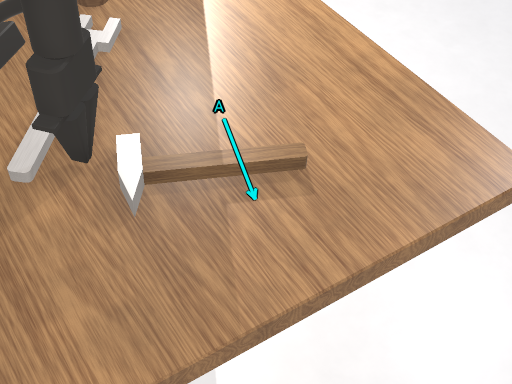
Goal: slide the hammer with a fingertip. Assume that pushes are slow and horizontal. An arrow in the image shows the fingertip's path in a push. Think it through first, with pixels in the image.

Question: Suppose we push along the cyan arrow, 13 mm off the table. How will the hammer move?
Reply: Center of mass: (140, 167)
Path: (224, 119) to (254, 198)
Looking along the push, its line passes 95 mm left of the center of mass.
Pushing on the left turns it clockwise.
Answer: It slides, and turns clockwise by about 35° (seen from above).
